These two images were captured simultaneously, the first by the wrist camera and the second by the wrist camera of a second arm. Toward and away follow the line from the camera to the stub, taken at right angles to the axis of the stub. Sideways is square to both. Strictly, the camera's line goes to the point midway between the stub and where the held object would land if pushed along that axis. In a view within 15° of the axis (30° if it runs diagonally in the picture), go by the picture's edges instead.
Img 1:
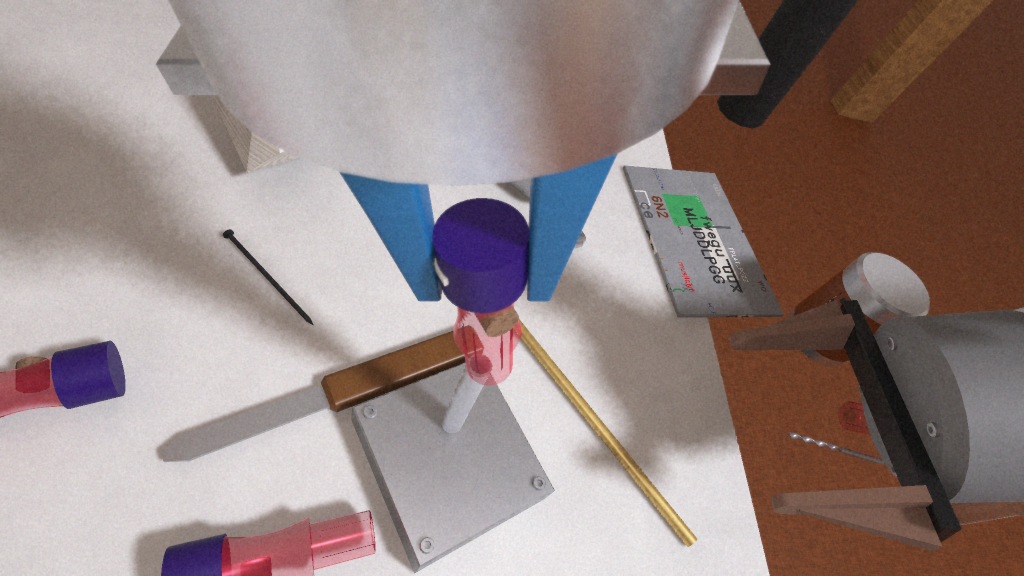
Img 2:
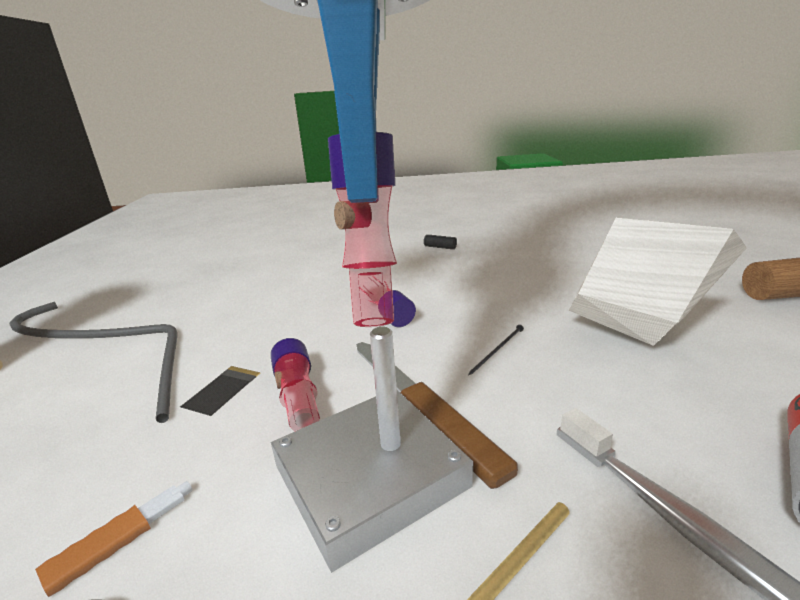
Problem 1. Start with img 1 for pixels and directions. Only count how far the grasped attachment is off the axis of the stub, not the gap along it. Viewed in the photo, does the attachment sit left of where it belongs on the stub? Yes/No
No
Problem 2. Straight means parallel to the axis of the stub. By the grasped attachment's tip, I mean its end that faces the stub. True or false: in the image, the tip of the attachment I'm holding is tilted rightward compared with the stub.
True
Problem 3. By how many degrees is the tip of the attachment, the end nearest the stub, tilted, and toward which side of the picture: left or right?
14° to the right
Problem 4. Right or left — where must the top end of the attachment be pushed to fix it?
It must be pushed to the right.
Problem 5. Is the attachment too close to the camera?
Yes.
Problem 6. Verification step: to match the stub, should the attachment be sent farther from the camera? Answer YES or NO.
YES
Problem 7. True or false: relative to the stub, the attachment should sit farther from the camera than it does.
True
